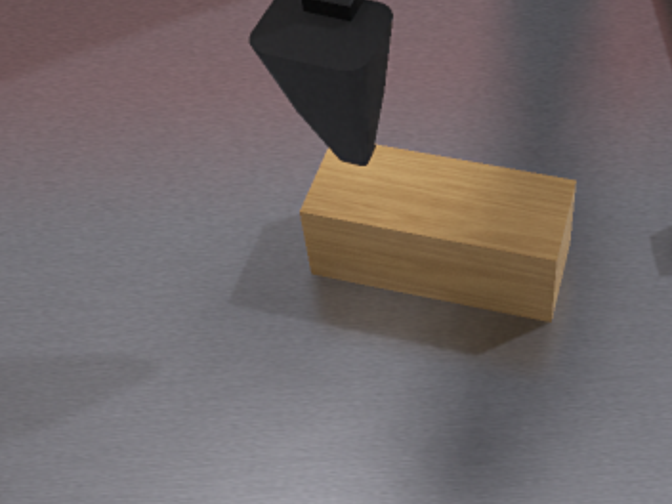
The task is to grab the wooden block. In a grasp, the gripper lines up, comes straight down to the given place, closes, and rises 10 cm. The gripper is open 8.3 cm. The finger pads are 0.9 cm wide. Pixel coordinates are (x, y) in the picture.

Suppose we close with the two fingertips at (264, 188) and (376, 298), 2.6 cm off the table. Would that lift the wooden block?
No.
